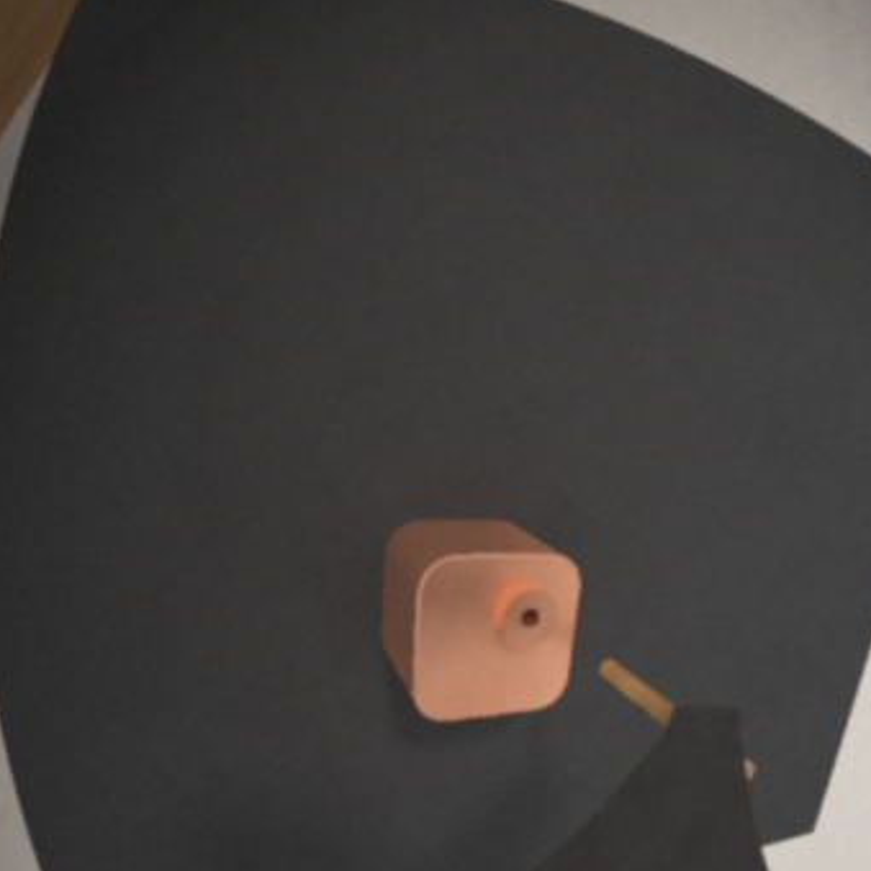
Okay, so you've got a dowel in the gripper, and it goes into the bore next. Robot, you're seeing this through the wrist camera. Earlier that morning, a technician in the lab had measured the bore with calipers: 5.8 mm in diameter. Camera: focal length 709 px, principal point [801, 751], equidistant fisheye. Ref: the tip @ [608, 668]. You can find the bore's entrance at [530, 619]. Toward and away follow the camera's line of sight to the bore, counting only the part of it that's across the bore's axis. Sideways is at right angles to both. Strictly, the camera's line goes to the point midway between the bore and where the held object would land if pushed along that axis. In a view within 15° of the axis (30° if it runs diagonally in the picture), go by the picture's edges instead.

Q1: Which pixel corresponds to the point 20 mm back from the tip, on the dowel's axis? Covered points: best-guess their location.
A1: [642, 694]
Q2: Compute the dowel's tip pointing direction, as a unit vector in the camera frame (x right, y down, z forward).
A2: [-0.66, -0.44, 0.61]
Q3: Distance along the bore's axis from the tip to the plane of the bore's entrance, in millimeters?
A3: 5.5 mm
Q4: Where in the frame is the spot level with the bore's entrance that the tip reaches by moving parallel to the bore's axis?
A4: [599, 661]
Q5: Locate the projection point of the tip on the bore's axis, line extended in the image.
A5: [538, 625]
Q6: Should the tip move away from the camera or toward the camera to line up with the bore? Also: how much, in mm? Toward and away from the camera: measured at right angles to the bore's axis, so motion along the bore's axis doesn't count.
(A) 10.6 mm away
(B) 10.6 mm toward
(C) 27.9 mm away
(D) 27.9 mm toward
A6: D
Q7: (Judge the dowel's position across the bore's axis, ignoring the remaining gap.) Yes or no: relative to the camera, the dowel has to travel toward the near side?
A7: Yes
